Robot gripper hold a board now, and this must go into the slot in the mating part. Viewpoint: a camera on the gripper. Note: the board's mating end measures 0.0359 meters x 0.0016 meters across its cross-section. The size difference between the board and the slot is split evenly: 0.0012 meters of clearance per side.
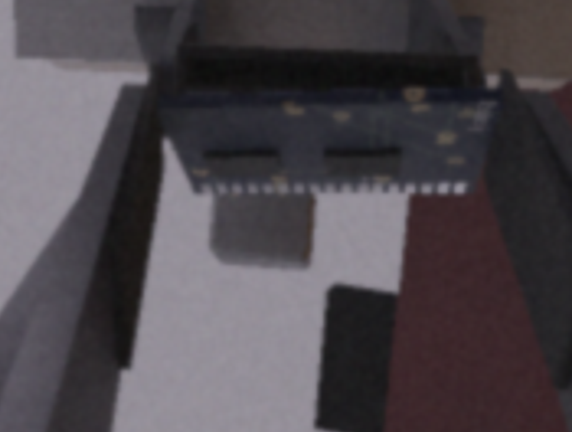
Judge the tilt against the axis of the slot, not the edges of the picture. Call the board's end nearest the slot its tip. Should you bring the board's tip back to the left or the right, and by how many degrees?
The left, 6°
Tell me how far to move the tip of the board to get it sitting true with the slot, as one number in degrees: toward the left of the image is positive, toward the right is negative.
6°
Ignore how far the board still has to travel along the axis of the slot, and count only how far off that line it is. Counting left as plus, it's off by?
-3.8 mm
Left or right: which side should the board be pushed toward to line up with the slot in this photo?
left
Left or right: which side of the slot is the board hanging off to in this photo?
right
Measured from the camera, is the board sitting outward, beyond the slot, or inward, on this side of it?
Inward
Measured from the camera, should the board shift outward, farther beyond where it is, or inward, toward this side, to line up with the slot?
Outward
